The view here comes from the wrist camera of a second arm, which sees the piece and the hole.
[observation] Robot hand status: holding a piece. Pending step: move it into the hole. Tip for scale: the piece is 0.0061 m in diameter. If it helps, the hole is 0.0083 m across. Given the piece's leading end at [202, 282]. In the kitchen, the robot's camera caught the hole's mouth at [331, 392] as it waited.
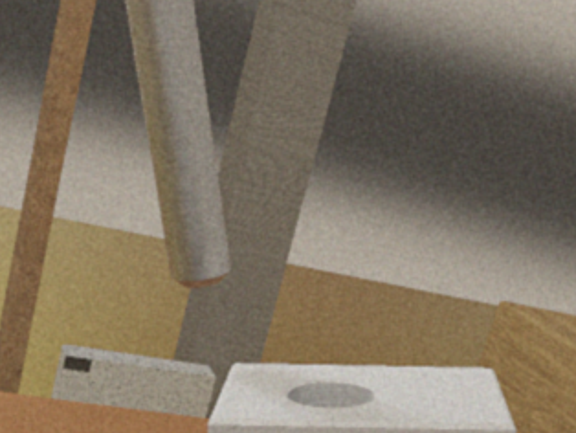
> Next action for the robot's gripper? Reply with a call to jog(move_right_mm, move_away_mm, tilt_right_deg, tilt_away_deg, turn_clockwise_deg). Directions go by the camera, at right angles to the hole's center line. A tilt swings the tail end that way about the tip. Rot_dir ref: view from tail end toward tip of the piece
jog(12.4, -12.8, 7, 2, 0)
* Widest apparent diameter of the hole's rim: 88 px
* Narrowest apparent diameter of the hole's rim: 27 px
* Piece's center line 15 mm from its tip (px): [179, 131]
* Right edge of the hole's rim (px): [375, 392]
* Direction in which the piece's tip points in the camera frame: [0.09, 0.93, 0.36]
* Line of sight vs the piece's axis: 76 degrees
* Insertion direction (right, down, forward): [-0.02, 0.95, 0.31]
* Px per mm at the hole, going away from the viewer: 3.4
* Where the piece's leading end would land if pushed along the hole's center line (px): [204, 355]
